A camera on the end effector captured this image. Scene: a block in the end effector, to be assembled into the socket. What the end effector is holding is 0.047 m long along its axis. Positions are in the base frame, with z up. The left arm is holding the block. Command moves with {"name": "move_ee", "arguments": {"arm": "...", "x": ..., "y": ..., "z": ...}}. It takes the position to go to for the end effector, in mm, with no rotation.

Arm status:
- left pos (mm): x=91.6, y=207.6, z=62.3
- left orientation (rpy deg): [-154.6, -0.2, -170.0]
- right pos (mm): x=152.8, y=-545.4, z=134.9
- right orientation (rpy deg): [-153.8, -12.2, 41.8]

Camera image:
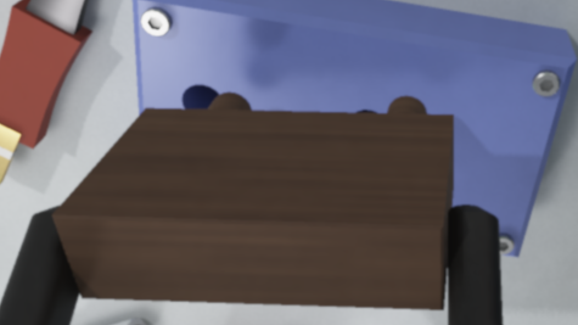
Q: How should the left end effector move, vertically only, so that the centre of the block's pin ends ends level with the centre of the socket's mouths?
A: {"name": "move_ee", "arguments": {"arm": "left", "x": 91.6, "y": 207.6, "z": 53.3}}
